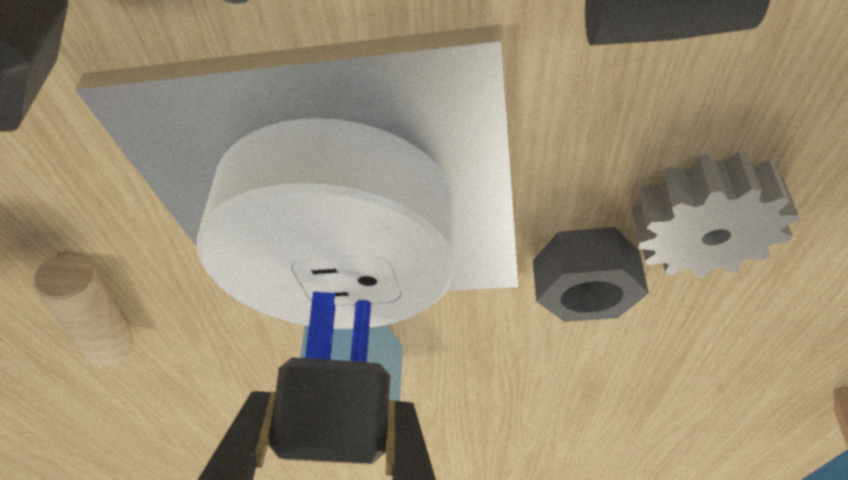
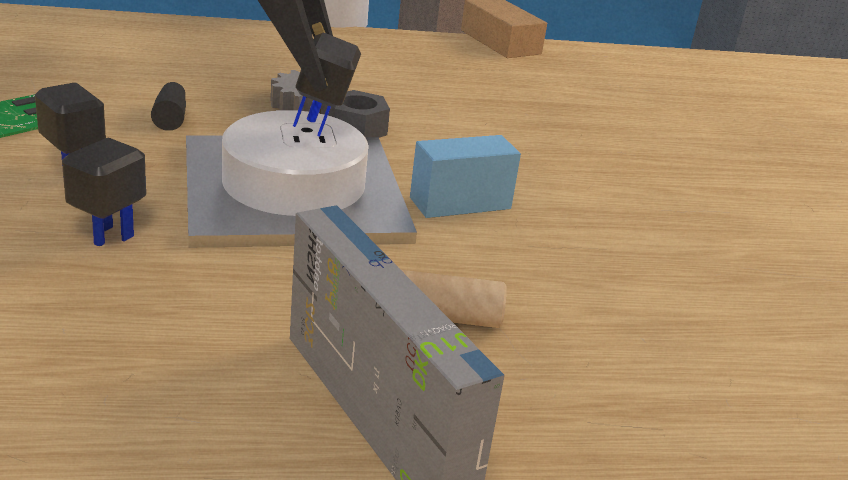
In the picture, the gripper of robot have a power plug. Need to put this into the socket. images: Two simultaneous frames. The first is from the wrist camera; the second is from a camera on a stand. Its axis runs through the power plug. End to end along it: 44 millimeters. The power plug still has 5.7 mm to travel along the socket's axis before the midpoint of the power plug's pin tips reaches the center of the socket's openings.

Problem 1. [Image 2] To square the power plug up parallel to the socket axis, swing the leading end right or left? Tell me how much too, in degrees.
15° right
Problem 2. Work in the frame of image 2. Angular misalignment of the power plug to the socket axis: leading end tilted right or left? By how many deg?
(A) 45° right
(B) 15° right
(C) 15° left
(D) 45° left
C
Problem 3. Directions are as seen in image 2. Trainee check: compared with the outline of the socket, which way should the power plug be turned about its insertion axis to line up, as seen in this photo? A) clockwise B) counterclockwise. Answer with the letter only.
B
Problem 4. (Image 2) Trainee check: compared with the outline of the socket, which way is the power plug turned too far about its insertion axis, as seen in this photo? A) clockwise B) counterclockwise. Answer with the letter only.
A
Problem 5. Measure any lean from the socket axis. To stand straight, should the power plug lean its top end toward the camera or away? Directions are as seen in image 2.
away
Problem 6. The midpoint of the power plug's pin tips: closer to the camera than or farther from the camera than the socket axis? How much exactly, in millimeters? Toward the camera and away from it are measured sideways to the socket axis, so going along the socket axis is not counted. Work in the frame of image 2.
0.8 mm closer
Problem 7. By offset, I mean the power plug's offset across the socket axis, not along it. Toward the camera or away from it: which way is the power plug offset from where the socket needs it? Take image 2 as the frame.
Toward
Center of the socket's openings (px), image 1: (347, 282)
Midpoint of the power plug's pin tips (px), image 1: (343, 299)
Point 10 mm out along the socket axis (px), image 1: (344, 312)
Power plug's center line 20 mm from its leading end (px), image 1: (336, 370)
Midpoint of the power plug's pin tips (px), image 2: (308, 125)
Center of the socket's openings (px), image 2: (308, 134)
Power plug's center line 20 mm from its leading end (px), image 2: (321, 90)
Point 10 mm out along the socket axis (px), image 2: (309, 116)
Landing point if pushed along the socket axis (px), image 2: (308, 135)
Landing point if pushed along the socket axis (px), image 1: (345, 282)
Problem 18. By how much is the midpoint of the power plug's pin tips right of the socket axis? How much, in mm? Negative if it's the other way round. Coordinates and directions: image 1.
-0.8
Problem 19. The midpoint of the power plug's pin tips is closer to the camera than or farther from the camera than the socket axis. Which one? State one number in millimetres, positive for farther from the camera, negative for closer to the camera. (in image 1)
+0.2
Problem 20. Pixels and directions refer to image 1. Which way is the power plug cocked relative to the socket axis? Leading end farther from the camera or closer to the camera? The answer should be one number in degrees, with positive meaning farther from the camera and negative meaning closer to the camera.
-15
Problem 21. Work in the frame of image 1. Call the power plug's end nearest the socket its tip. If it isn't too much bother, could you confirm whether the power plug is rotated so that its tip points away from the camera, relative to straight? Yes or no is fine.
No
